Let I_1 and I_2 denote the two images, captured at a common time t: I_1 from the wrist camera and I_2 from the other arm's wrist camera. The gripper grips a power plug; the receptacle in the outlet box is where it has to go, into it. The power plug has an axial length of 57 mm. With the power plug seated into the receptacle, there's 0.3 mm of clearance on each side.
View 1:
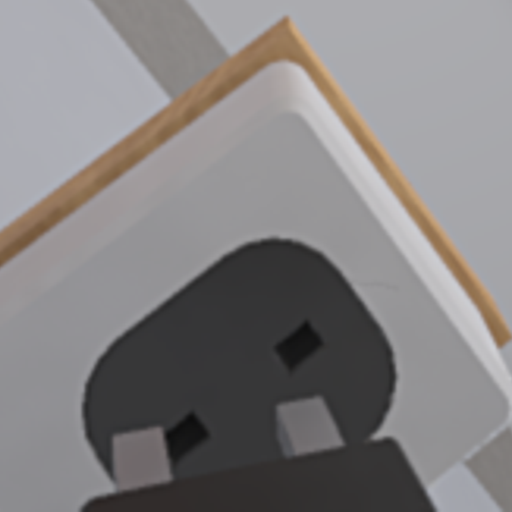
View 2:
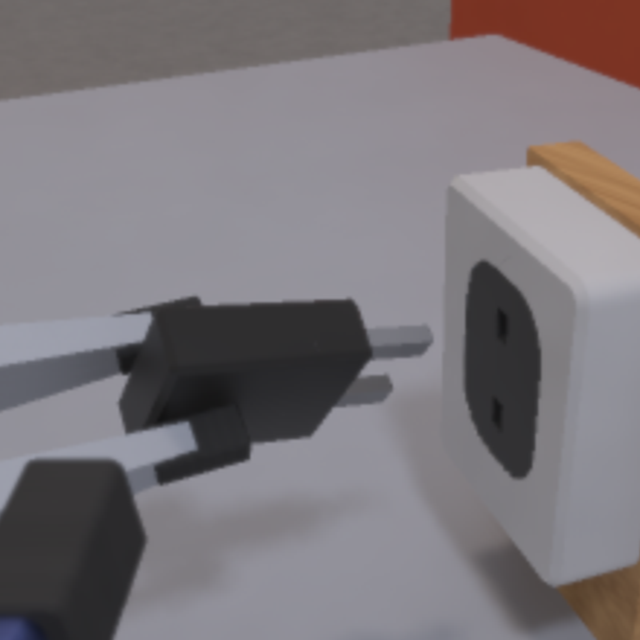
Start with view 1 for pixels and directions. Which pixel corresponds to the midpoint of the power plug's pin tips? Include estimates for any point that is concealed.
[219, 429]
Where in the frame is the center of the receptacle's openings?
[241, 393]
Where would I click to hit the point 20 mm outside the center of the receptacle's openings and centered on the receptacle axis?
[241, 486]
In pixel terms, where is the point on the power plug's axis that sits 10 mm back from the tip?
[233, 479]
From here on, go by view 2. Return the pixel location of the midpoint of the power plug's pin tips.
[406, 365]
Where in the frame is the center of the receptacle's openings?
[499, 372]
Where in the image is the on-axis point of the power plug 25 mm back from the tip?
[299, 374]
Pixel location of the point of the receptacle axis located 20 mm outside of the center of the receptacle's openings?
[414, 388]
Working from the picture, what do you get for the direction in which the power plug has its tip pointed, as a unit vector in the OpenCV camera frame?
[0.83, -0.14, 0.55]
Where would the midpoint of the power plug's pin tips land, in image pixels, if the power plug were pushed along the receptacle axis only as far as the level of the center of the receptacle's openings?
[485, 350]
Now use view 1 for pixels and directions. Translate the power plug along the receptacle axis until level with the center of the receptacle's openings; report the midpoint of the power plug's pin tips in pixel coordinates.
[221, 347]
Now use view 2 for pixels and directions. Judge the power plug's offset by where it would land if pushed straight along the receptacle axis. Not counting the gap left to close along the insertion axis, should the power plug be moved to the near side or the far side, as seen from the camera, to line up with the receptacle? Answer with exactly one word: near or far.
near
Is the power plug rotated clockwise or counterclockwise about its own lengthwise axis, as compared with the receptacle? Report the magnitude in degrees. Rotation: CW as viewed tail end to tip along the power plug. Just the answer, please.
35° clockwise
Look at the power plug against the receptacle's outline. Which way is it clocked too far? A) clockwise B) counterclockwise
A
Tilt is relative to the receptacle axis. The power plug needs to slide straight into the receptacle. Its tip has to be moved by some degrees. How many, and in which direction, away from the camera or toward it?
10 degrees, toward the camera.
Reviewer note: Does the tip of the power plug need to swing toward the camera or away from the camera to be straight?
The tip needs to swing 10° toward the camera.
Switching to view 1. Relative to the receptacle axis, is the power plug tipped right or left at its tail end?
Right
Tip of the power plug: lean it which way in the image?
Right
